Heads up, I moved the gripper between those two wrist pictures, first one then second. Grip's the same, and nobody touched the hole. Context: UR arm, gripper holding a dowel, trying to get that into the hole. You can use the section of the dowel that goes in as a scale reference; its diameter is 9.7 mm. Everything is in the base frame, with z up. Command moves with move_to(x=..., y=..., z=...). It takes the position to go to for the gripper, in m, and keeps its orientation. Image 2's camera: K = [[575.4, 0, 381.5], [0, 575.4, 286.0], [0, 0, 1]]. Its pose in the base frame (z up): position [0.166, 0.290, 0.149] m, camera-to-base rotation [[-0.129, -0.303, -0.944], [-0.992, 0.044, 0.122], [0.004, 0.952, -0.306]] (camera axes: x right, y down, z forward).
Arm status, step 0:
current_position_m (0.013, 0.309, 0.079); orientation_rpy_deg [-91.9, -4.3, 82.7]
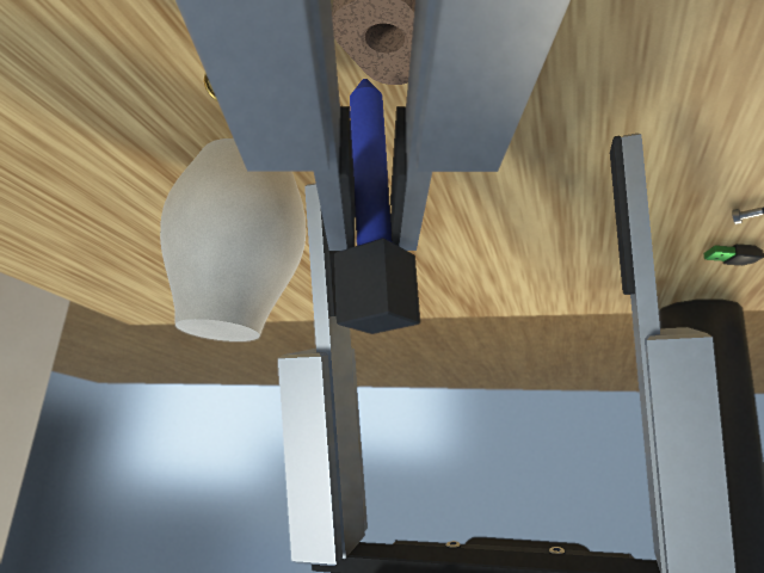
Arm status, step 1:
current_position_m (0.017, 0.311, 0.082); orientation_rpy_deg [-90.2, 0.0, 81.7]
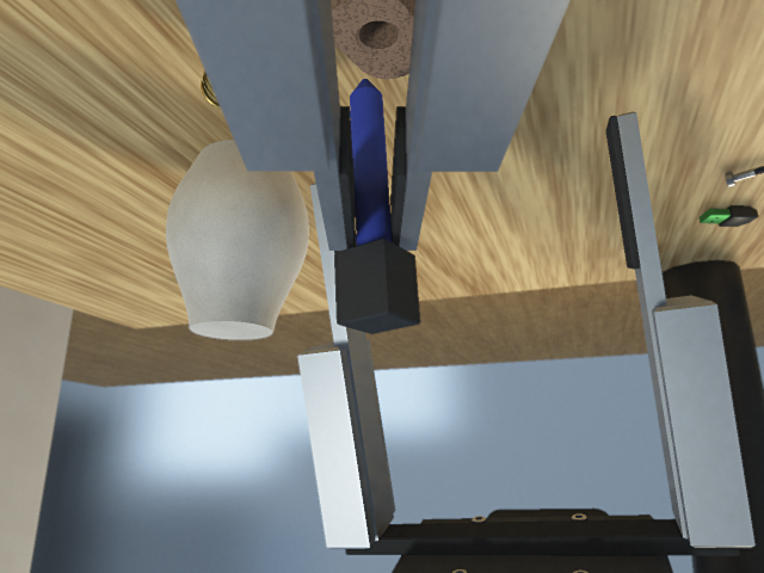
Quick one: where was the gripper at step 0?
(0.013, 0.309, 0.079)
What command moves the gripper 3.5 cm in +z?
move_to(x=0.017, y=0.311, z=0.117)
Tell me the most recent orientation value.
[-90.2, 0.0, 81.7]
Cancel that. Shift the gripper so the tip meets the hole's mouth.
move_to(x=0.019, y=0.307, z=0.068)
